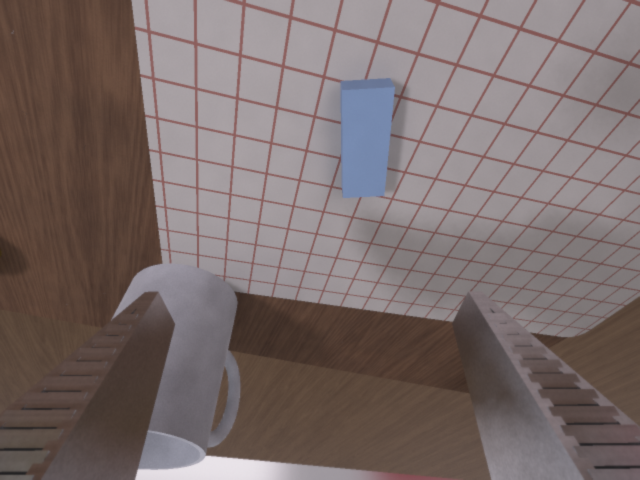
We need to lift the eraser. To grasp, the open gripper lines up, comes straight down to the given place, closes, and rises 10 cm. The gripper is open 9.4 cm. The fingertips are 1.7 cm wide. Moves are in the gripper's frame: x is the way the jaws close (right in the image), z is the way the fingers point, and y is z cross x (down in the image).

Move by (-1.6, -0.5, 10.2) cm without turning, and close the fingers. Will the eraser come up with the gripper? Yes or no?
No

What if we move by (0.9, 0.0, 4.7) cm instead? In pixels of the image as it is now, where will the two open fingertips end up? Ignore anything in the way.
(225, 216) and (444, 216)

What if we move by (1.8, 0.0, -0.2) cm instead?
(223, 312) and (517, 312)
